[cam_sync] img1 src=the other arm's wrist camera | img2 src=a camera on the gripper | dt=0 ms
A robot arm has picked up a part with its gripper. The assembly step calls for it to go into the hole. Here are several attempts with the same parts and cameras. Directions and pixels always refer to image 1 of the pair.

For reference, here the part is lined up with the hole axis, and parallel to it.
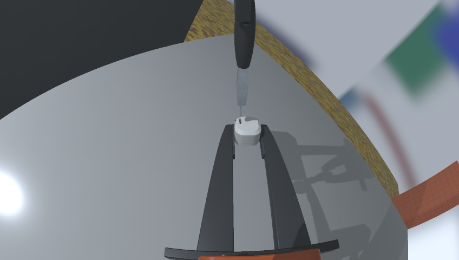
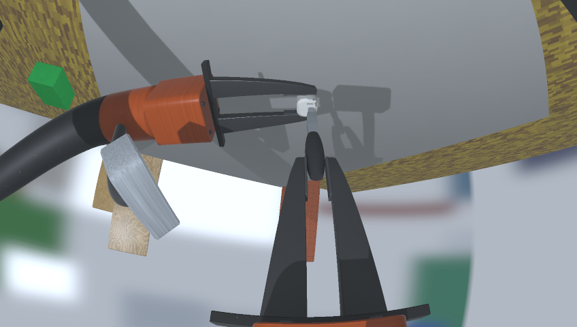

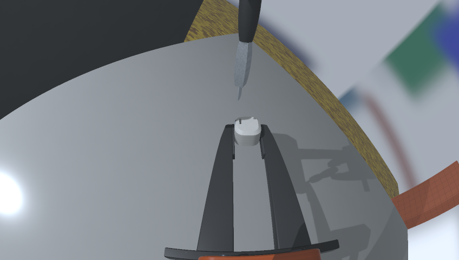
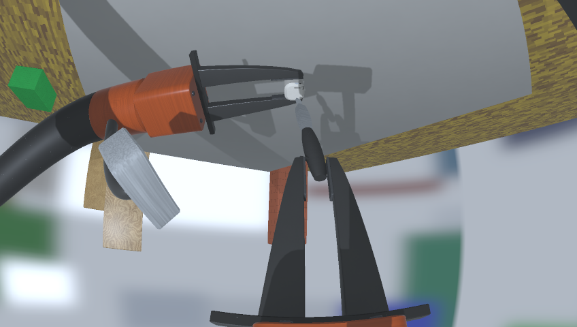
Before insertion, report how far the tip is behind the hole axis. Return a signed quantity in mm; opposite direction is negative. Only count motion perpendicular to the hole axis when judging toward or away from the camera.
-1.9
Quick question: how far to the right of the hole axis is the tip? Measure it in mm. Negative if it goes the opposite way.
-2.1
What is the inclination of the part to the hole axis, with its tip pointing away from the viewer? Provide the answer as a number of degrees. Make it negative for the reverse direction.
-6
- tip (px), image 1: (238, 99)
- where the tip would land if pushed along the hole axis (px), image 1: (237, 122)

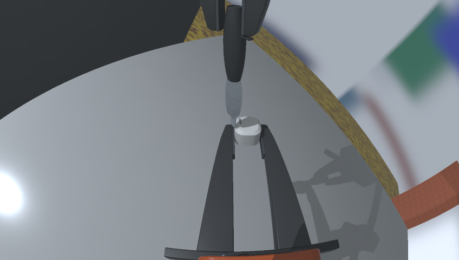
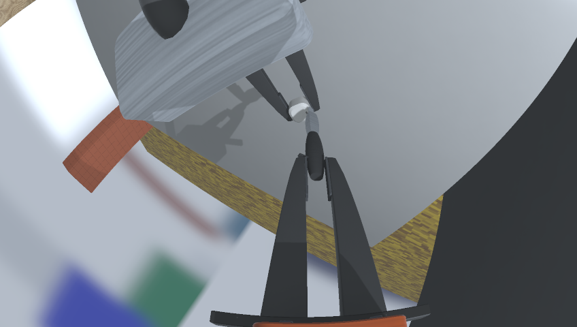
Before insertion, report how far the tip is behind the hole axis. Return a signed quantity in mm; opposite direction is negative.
-5.9
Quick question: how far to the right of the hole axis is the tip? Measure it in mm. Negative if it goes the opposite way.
-5.6
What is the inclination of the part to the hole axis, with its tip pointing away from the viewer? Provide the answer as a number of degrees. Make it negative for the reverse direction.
0
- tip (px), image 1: (233, 126)
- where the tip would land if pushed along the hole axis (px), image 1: (233, 126)

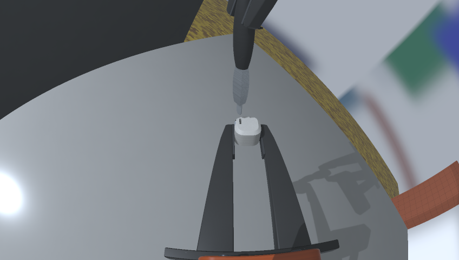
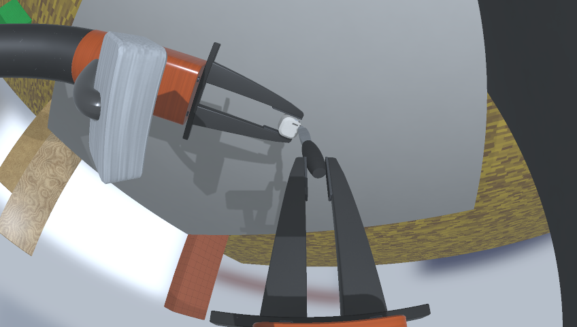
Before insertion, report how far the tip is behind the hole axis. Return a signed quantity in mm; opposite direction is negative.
4.5
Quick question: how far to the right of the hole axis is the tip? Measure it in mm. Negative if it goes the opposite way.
-1.5
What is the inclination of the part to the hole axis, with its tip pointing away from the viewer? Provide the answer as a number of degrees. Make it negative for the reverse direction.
0
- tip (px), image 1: (238, 114)
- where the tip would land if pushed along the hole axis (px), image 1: (238, 117)

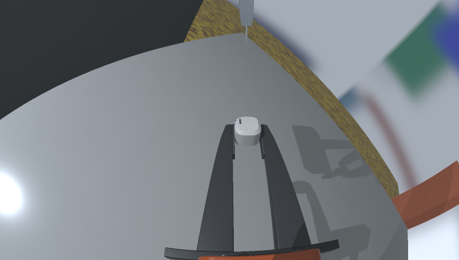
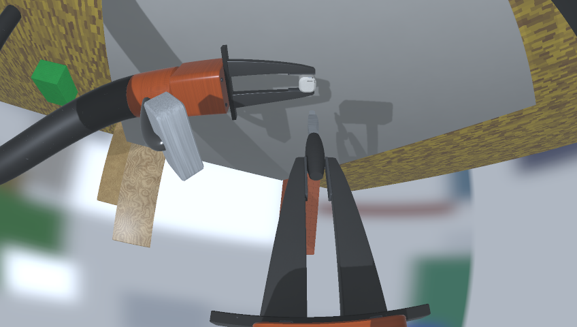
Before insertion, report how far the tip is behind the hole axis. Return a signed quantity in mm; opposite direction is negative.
-1.2
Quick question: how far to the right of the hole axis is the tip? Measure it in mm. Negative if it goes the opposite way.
1.1
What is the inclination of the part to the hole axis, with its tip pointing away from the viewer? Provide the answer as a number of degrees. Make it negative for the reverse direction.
1
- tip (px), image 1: (246, 43)
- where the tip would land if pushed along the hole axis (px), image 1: (241, 122)
